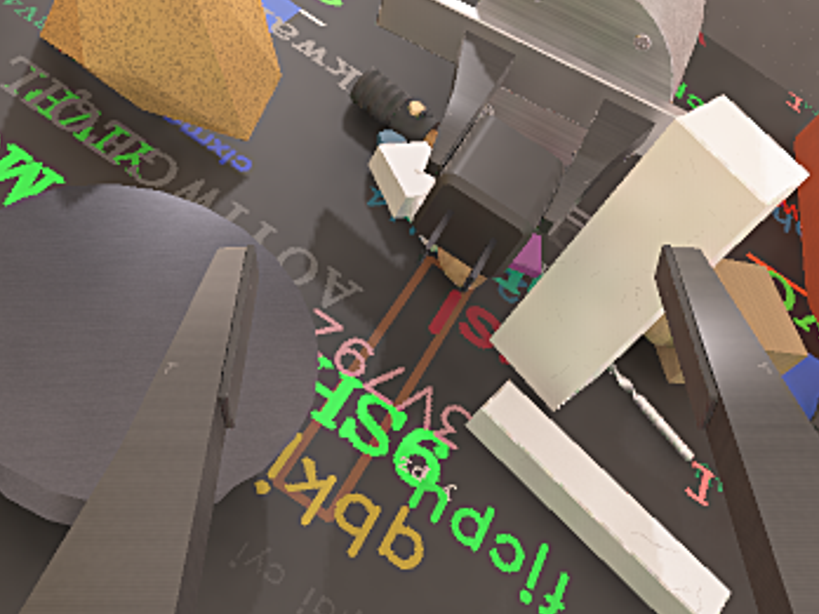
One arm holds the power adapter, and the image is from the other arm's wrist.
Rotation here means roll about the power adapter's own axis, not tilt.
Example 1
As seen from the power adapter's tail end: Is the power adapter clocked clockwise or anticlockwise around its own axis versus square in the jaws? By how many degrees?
anticlockwise, 8°
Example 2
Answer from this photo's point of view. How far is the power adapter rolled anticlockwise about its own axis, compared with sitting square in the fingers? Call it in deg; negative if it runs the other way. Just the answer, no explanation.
-8
